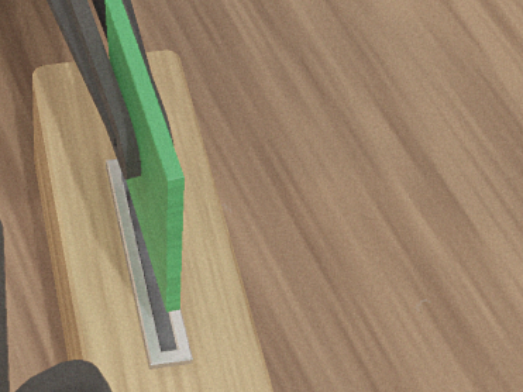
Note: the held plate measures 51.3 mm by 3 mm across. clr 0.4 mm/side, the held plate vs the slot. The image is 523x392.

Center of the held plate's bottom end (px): (145, 221)
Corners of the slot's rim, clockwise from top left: (120, 167), (134, 165), (177, 348), (161, 350)
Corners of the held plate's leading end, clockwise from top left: (114, 144), (126, 141), (180, 310), (166, 313)
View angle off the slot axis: 31 degrees
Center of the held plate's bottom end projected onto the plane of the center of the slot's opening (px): (140, 244)
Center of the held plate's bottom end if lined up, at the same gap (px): (152, 230)
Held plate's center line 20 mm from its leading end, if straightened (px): (155, 171)
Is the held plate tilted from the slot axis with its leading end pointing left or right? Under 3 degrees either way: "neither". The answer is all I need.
Right
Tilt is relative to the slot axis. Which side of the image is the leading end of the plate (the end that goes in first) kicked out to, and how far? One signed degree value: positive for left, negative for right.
-8°
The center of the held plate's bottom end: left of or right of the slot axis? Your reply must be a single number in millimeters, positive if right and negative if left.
-2.0
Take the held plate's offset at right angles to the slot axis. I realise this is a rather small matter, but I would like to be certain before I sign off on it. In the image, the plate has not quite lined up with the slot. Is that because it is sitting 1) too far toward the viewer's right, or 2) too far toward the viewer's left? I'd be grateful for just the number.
2
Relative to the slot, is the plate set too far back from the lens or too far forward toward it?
Too far back from the lens, 2.0 mm.
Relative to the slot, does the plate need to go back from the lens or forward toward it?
Forward toward the lens, 2.0 mm.
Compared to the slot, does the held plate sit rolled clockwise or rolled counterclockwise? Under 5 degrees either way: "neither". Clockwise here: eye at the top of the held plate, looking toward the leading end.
neither
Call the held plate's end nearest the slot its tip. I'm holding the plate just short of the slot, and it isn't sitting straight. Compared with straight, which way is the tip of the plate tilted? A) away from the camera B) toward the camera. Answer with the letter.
B
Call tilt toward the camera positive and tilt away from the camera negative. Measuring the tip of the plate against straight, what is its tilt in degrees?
+4°
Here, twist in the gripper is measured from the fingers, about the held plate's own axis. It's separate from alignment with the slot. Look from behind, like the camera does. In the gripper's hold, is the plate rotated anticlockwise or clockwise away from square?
It's rotated clockwise by 2 degrees.
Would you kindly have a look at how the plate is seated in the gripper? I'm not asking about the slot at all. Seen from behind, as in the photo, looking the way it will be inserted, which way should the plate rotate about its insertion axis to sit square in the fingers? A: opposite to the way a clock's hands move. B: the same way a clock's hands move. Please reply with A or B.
A
